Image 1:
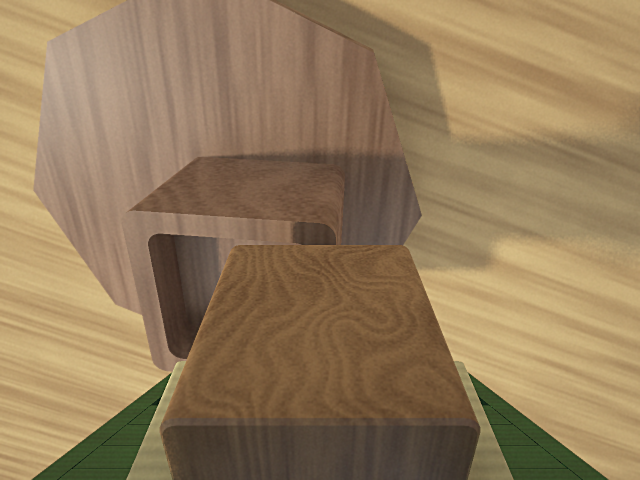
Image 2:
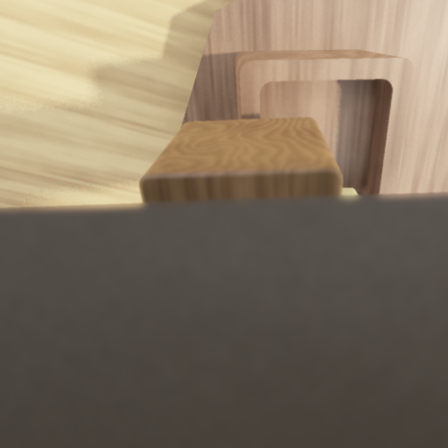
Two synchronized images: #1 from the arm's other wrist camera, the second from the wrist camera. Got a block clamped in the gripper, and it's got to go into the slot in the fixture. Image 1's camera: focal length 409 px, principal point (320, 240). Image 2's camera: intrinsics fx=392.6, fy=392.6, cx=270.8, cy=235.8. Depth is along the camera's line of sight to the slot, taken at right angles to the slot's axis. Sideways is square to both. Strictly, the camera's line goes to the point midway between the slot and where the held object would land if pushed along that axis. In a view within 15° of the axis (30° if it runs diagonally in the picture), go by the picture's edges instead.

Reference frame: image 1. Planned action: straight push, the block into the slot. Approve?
Not yet. Swing the block's back end 5° to the left and 2° away from the viewer, pivoting on its leading end. Move the block 18.3 mm to the left and 11.6 mm away from the viewer. Then push it straight in.
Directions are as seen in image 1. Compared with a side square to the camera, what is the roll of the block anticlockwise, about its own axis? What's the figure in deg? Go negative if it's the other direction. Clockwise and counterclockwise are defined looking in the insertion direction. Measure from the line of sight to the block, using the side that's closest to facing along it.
0
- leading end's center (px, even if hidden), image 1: (319, 316)
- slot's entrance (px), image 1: (233, 306)
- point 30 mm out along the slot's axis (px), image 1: (181, 416)
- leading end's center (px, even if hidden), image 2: (253, 182)
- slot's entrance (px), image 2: (324, 148)
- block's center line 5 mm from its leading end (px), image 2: (252, 190)
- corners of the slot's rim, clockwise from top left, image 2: (259, 81), (394, 78), (378, 203), (262, 209)
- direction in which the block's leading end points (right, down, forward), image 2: [-0.01, -0.48, 0.88]
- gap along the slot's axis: 8.5 mm
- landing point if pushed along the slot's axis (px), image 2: (251, 172)
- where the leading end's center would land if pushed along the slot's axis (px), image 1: (323, 292)
